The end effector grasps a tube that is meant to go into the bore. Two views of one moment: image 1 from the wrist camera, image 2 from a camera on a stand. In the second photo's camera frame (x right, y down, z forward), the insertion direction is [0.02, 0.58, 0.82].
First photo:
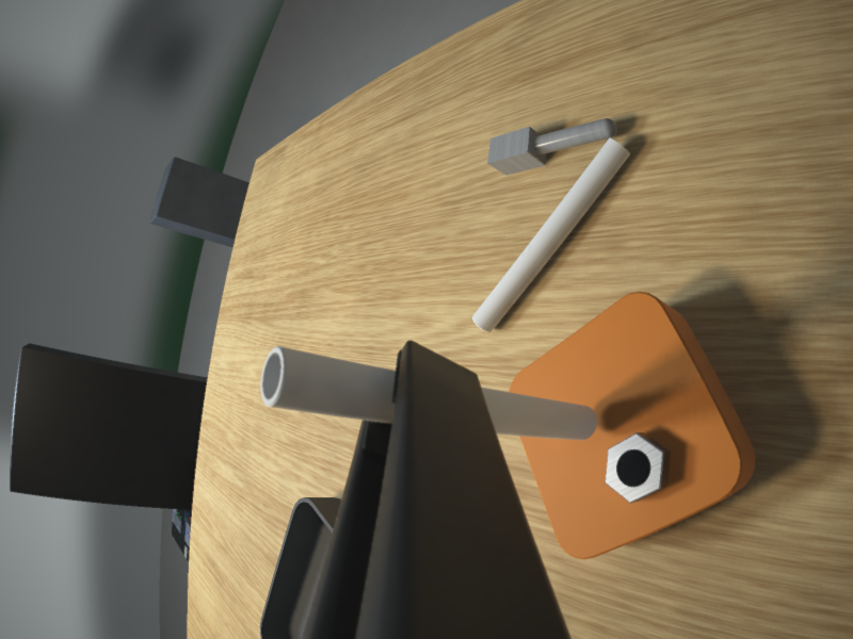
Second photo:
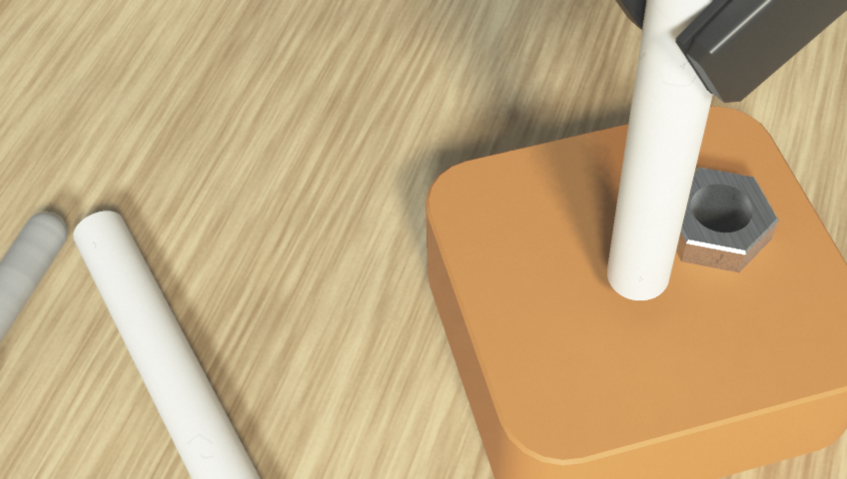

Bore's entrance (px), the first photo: (633, 468)
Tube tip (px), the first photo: (582, 422)
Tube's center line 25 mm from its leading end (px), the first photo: (531, 416)
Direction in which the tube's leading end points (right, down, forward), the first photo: [0.76, 0.22, 0.61]
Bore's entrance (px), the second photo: (721, 208)
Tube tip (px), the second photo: (638, 273)
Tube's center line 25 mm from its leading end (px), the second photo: (654, 188)
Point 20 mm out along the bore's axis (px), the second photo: (745, 134)
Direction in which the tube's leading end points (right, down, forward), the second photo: [0.05, 0.54, 0.84]
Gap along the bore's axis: 0.4 mm
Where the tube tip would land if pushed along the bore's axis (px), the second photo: (637, 275)
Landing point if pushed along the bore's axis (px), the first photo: (582, 422)

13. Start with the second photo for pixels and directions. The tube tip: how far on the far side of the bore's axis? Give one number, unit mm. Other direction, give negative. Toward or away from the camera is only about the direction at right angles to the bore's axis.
-18.7

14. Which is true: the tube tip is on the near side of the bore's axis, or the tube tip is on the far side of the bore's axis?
Near side

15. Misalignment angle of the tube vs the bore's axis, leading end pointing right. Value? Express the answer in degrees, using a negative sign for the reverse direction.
1

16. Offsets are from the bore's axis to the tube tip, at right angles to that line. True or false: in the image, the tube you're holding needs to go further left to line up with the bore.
False

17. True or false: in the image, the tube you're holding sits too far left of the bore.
True

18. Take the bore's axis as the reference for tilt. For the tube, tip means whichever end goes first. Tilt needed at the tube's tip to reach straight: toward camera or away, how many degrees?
Toward, 3°

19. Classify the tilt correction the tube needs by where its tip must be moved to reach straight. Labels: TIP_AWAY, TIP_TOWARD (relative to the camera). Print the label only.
TIP_TOWARD
